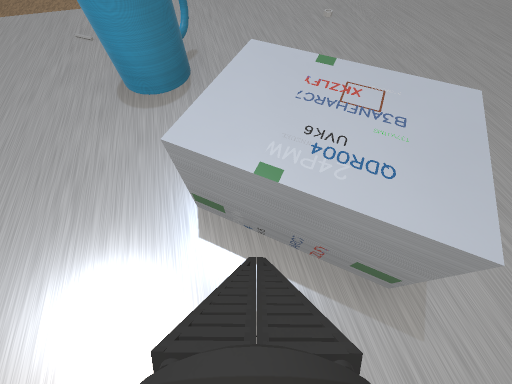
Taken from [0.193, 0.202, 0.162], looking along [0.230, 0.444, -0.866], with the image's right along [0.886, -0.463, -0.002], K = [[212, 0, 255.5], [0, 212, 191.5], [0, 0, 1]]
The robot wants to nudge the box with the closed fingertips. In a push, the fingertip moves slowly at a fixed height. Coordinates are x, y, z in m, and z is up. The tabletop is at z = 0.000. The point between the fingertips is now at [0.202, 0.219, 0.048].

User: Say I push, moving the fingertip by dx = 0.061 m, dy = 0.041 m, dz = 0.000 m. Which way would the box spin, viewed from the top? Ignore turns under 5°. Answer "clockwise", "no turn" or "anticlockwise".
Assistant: no turn
